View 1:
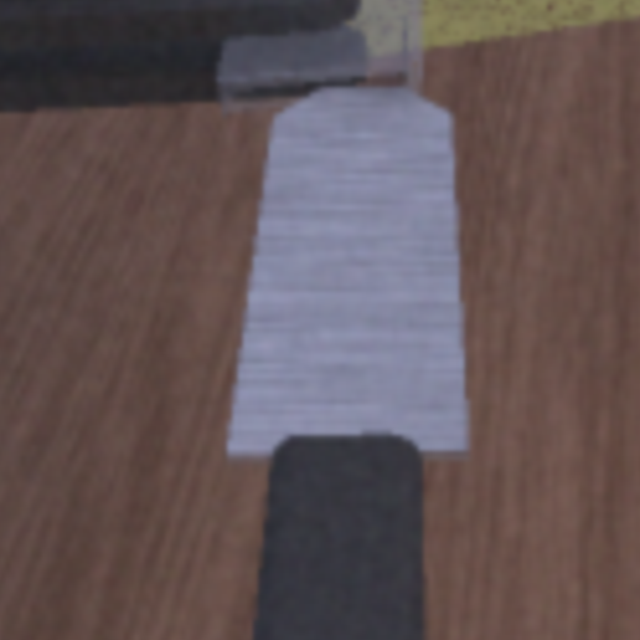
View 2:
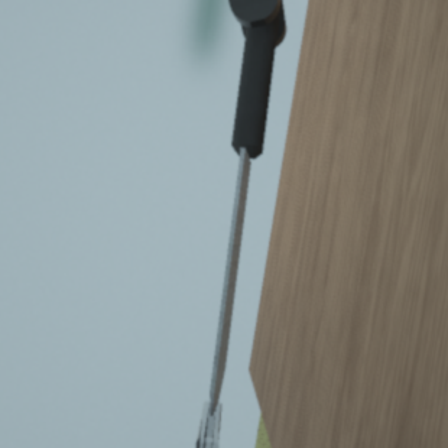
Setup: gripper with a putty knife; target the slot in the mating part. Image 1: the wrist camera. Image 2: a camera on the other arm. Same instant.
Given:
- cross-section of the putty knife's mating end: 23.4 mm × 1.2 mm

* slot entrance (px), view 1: [318, 88]
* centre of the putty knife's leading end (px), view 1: [363, 89]
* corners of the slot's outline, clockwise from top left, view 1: [229, 90], [405, 72], [407, 85], [232, 104]
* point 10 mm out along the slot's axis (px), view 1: [314, 123]
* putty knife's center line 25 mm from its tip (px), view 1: [359, 191]
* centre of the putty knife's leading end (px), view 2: [214, 409]
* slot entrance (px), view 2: [210, 418]
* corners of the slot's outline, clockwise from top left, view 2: [209, 402], [216, 403], [212, 437], [203, 436]
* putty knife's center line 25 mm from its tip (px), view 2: [226, 316]
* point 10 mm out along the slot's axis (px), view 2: [214, 379]
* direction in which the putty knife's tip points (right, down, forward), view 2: [-0.13, 0.98, -0.13]
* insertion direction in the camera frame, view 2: [-0.09, 0.99, -0.13]
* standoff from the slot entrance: 0.4 mm
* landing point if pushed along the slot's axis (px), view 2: [214, 410]
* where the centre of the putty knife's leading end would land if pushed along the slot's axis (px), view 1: [363, 88]
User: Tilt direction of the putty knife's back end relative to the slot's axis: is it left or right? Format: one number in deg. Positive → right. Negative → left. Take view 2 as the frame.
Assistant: +2
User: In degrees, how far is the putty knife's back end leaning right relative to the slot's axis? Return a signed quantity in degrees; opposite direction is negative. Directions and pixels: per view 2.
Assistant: +2
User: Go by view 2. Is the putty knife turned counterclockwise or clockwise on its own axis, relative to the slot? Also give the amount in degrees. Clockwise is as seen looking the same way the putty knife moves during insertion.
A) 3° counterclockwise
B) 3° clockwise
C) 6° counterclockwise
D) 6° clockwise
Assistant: D
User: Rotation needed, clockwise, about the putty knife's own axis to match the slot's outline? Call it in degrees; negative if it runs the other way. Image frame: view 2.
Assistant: -6
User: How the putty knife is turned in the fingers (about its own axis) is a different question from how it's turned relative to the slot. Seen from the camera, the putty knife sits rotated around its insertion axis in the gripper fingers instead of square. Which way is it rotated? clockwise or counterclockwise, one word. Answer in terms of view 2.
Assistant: counterclockwise
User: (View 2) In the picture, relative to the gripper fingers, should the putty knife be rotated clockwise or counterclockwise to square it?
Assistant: It should be rotated clockwise.
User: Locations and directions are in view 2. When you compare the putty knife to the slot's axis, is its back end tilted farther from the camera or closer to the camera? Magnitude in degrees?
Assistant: 0°
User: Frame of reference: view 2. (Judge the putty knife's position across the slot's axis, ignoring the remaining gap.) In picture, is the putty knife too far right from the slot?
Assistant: Yes
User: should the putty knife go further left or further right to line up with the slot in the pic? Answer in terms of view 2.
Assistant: further left
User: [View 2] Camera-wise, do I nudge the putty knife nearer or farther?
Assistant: nearer
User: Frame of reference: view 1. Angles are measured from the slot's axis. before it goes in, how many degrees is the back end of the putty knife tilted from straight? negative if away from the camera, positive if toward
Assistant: -2°
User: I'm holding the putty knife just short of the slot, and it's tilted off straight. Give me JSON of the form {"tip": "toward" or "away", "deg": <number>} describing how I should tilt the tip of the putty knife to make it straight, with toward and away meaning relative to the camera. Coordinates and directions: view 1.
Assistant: {"tip": "away", "deg": 2}
